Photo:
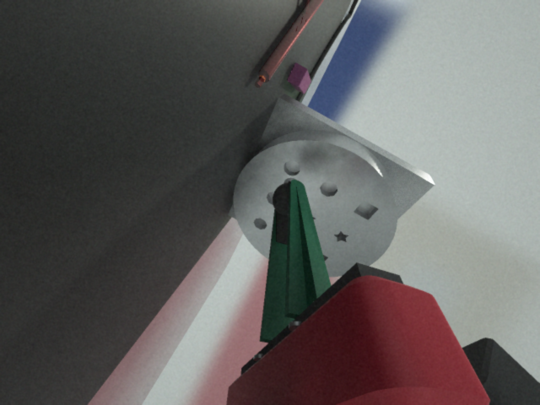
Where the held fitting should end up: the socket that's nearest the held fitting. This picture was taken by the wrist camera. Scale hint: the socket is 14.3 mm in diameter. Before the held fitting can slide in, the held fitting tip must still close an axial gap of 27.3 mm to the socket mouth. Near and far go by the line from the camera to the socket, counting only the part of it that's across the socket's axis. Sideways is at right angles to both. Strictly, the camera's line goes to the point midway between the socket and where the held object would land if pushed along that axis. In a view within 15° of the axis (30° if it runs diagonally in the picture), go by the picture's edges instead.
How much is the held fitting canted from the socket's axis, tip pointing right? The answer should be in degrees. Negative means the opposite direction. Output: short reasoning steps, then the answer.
Tip at (291, 184)
30 mm back along its center line: (283, 207)
If it were straight, that would be at (280, 205)
The difference has a component of 3.2 px right
At about 1.53 px/mm, that's 3.2 / 1.53 = 2.1 mm
Its rear end leans asin(2.1 / 30) = 4° that way, so its tip points left
So: -4
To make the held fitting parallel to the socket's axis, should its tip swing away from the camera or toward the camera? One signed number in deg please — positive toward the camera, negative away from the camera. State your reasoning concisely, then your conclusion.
If it were straight, the held fitting would be seen about 31° from end-on
It's seen about 31° from end-on
Its rear end leans 31 - 31 = 0°
So: 0
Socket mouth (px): (291, 168)
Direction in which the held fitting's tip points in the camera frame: [0.24, -0.52, 0.82]
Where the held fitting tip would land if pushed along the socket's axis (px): (299, 170)
